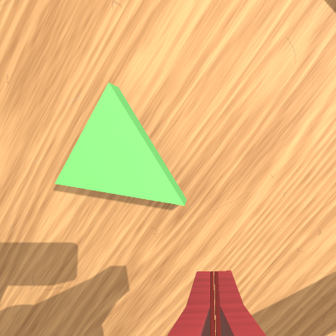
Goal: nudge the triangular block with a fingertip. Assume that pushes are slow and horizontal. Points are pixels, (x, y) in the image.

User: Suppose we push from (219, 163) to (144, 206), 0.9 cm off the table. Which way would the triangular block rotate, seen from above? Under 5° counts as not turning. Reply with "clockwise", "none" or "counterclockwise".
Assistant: clockwise
